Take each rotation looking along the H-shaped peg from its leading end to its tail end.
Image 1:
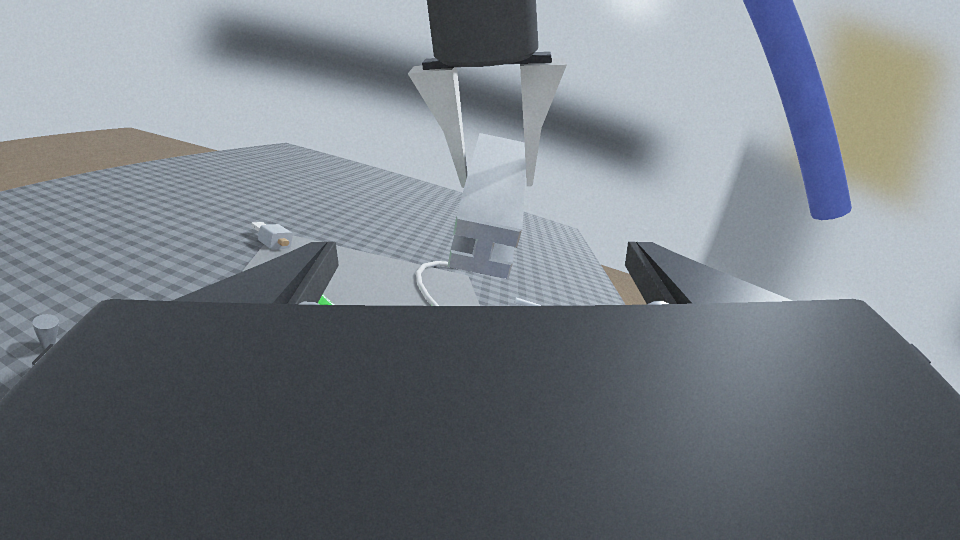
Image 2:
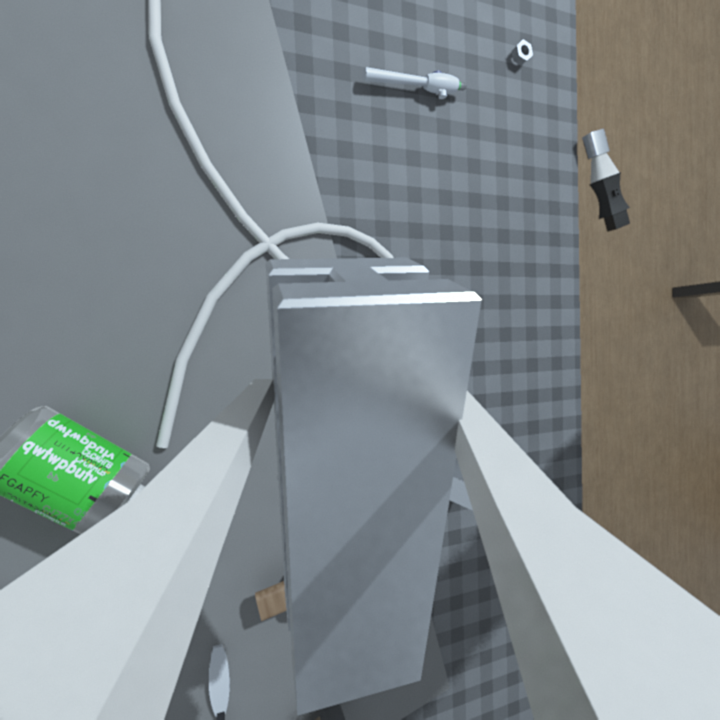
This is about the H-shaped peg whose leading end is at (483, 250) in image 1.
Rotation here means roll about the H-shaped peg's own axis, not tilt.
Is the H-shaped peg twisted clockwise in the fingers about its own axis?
yes

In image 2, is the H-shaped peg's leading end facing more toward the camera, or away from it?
away
